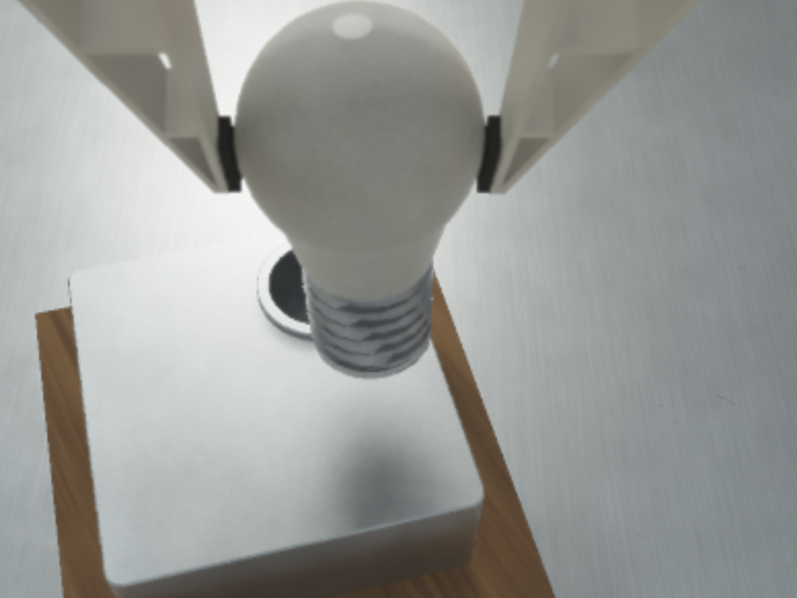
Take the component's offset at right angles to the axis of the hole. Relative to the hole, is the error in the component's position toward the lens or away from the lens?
Toward the lens
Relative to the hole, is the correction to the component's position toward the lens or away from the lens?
Away from the lens
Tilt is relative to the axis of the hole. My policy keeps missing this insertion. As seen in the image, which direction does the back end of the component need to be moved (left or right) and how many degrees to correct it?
Right, 2 degrees
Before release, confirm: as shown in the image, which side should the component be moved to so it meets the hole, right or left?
Left
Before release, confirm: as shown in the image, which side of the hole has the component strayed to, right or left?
Right
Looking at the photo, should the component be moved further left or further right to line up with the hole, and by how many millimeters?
Further left, 11 mm
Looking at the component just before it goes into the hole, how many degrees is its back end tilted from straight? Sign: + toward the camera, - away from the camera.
-3°
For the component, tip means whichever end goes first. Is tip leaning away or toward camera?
toward
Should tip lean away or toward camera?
away
